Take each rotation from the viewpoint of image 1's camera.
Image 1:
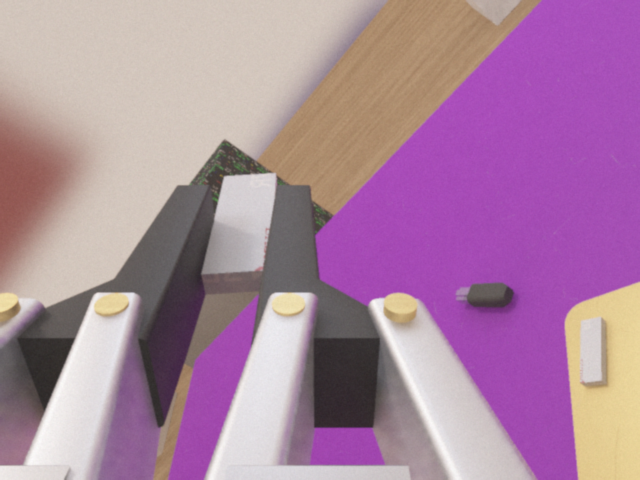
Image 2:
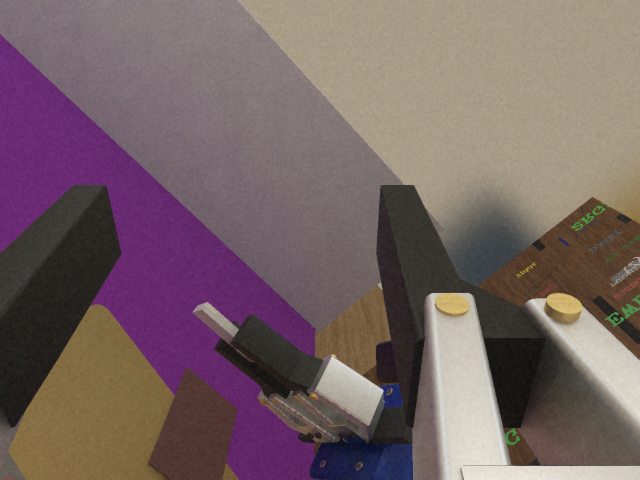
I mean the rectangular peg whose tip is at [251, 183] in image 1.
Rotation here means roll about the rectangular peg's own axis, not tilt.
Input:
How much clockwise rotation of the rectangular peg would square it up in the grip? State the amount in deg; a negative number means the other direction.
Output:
+3

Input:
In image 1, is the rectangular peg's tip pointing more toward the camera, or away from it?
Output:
Away
